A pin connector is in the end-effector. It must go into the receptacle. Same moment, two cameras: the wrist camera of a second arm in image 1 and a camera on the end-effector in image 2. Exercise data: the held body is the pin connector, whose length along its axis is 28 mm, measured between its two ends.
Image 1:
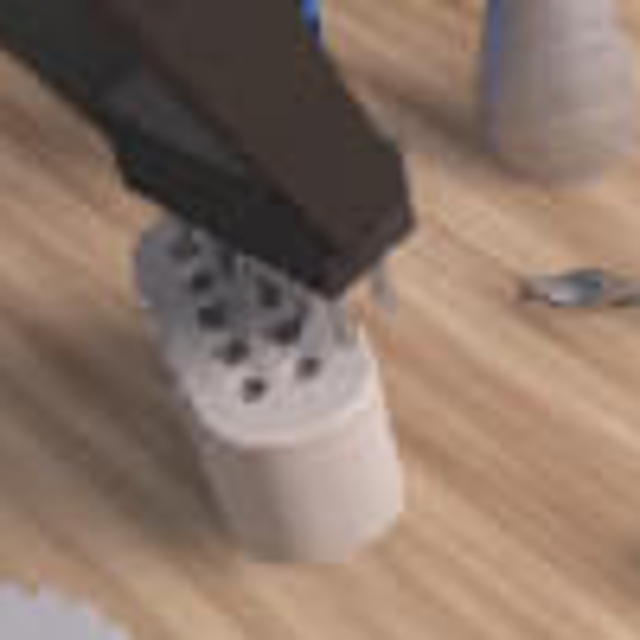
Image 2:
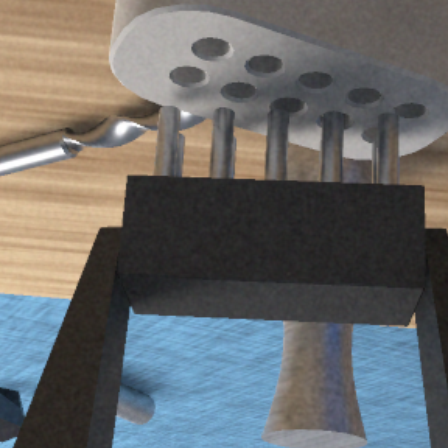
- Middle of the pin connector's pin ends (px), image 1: (286, 276)
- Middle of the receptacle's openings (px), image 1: (240, 304)
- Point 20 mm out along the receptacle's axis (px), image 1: (208, 197)
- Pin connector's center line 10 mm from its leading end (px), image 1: (272, 223)
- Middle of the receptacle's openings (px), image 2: (301, 95)
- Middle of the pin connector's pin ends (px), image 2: (278, 127)
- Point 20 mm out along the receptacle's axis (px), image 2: (296, 222)
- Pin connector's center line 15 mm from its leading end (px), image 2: (273, 219)
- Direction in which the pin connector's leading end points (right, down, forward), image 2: [0.06, -0.93, 0.35]
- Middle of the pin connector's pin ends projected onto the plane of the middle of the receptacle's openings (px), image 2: (278, 118)
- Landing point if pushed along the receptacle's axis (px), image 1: (289, 285)
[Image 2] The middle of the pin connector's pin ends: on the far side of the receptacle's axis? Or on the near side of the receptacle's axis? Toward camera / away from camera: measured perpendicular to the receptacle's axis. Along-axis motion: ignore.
Far side
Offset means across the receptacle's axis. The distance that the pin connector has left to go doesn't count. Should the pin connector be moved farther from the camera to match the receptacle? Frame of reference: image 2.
No
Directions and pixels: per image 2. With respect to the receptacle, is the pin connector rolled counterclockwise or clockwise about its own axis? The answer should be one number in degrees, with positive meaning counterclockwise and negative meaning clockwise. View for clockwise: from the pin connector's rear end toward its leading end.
28
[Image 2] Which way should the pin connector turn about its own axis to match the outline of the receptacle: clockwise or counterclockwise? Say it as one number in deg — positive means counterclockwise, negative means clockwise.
-28
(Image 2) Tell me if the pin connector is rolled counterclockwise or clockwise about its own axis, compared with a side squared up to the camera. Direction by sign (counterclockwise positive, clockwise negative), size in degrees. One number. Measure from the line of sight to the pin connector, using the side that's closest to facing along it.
1
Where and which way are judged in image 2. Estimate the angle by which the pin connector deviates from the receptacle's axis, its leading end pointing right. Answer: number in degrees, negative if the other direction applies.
0
